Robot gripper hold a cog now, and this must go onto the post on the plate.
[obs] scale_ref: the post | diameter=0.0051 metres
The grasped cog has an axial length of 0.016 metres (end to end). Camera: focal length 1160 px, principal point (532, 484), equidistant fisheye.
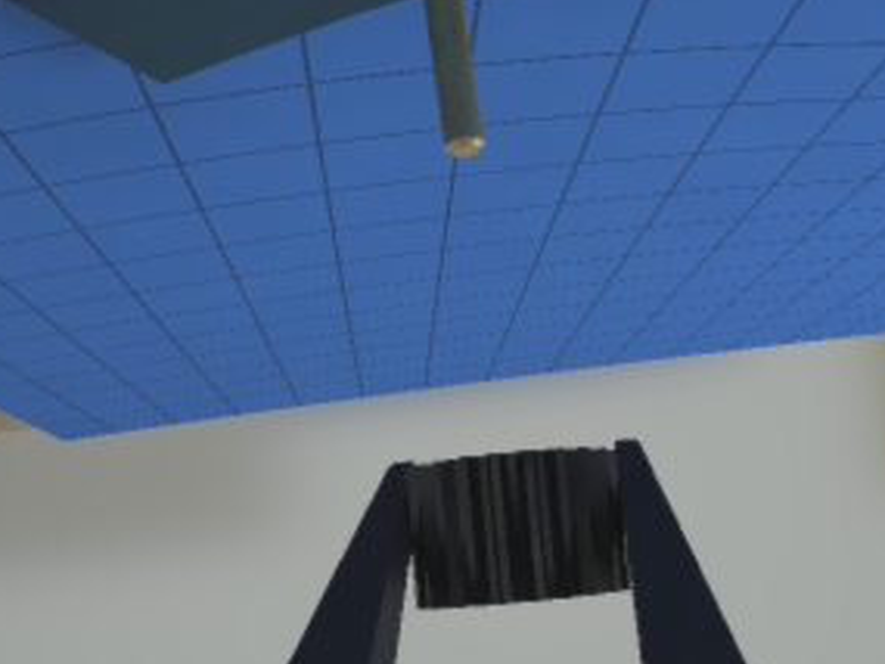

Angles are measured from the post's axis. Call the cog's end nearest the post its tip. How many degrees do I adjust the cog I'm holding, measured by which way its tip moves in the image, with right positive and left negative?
-3°
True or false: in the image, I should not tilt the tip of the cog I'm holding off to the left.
False
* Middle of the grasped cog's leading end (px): (510, 461)
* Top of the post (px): (465, 151)
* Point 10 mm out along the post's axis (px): (476, 226)
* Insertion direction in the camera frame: [-0.15, -0.99, 0.08]
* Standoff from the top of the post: 39 mm
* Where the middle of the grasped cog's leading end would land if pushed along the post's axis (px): (464, 149)
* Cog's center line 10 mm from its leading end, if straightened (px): (523, 545)
